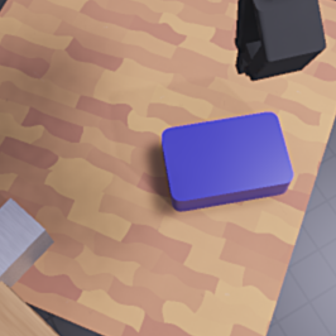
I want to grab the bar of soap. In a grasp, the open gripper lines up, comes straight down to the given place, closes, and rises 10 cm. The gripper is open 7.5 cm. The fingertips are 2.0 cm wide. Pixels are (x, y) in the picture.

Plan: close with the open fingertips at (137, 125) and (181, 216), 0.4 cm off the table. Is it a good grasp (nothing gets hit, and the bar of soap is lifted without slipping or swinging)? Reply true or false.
false
